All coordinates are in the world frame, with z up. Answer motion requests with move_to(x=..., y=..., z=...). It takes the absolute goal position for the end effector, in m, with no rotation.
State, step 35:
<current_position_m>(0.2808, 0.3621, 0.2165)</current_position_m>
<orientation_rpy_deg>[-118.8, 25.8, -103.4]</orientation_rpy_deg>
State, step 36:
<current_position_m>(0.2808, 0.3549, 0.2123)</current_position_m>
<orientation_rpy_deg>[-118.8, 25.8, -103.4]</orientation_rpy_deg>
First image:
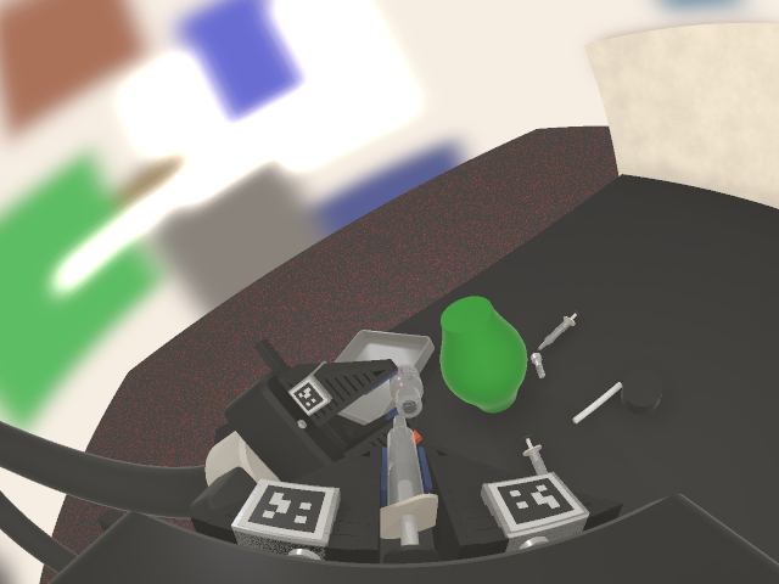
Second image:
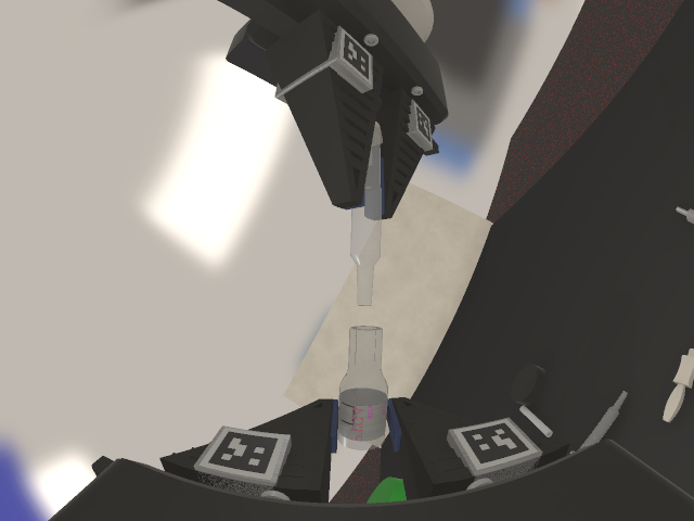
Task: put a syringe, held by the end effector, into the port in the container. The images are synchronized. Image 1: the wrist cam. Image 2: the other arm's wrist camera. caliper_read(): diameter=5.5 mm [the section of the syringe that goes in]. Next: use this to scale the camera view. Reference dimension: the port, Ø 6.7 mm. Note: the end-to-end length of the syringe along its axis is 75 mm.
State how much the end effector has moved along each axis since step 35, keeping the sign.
(0.0000, -0.0072, -0.0042)
